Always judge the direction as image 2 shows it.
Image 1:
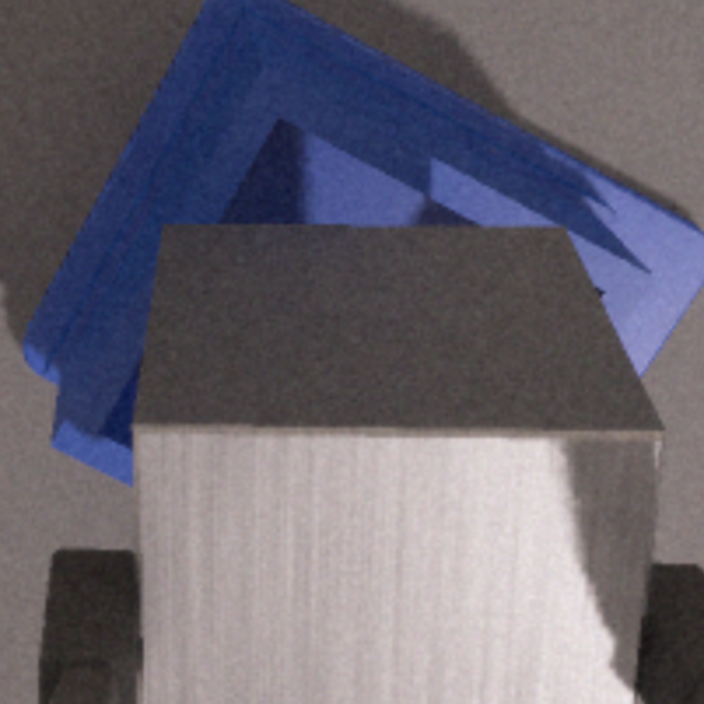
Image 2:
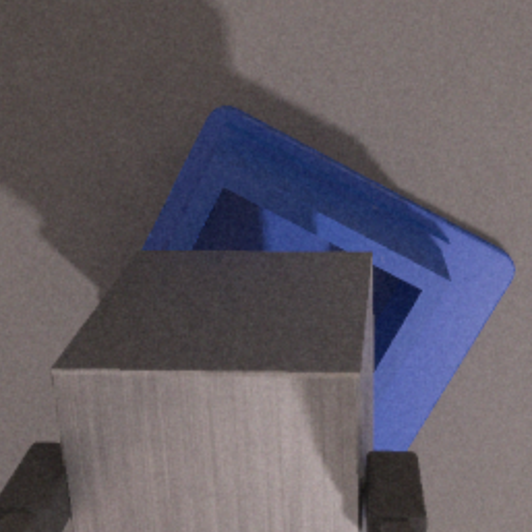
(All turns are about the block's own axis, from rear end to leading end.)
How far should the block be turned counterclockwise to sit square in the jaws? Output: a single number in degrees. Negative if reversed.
-3
